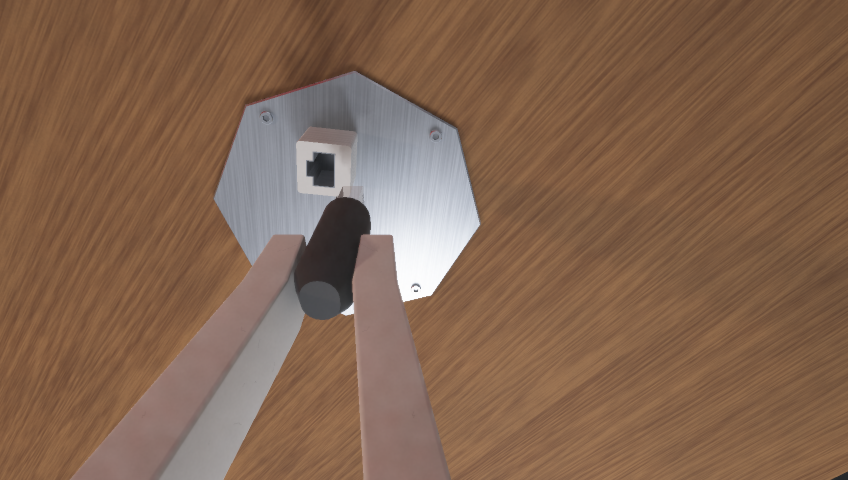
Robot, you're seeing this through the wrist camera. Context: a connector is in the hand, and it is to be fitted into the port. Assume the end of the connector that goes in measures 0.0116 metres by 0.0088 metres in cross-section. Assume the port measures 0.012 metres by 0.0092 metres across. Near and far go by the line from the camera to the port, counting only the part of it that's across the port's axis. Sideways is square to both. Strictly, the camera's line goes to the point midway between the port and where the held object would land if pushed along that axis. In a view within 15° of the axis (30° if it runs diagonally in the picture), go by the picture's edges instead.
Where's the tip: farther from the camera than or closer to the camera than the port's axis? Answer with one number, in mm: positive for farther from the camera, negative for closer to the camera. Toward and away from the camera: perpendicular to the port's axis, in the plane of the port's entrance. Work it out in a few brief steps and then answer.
Tip at [354, 202], port at [323, 170]
Gap along the axis ≈ 12.1 mm
Pushed straight in, it lands at [358, 188]
Its miss has a component of 3.2 px farther from the camera
Scale that way ≈ 2.63 px/mm
Offset = 3.2 / 2.63 = 1.2 mm
=> 1.2
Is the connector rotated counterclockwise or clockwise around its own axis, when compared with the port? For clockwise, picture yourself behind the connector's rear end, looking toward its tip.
Counterclockwise
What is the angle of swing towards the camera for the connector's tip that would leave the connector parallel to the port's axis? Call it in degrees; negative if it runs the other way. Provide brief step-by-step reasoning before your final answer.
If it were straight, the connector would be seen about 26° from end-on
It's seen about 24° from end-on
Its rear end leans 26 - 24 = 2° closer to the camera, so its tip points farther from the camera
=> 2
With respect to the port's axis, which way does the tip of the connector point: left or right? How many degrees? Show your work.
Tip at [354, 202]
50 mm back along its center line: [324, 287]
If it were straight, that would be at [327, 293]
The difference has a component of 5.0 px left
At about 4.43 px/mm, that's 5.0 / 4.43 = 1.1 mm
Its rear end leans asin(1.1 / 50) = 1° that way, so its tip points right
=> 1° right
